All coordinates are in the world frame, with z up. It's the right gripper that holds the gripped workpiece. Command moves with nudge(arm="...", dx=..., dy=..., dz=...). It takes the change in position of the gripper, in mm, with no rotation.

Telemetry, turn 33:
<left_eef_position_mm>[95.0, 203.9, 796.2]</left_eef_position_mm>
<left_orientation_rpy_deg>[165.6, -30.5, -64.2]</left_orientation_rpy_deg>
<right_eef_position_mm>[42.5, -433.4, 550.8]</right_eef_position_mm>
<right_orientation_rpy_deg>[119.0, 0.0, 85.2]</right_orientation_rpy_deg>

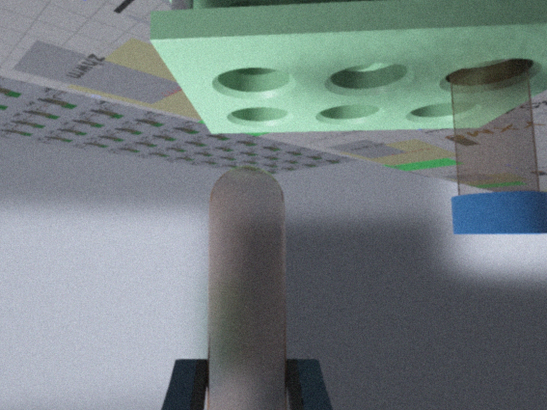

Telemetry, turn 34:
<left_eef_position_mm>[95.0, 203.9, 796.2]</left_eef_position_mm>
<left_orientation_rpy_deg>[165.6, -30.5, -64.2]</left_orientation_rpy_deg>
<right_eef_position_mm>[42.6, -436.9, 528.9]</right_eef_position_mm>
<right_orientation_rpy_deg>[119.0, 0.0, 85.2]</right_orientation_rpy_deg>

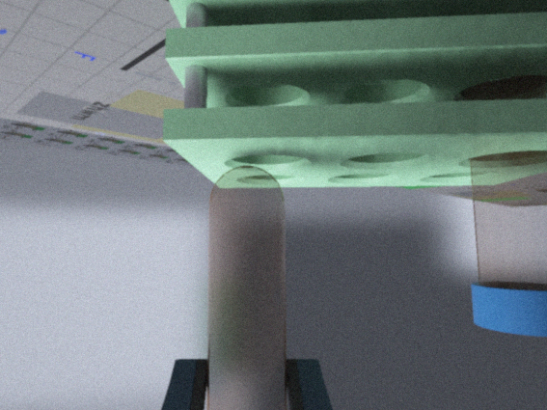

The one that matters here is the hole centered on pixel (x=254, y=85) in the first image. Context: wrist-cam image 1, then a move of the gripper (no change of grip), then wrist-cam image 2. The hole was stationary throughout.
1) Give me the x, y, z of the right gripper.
[42.6, -436.9, 528.9]
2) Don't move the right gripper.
nudge(arm="right", dx=0.0, dy=0.0, dz=0.0)
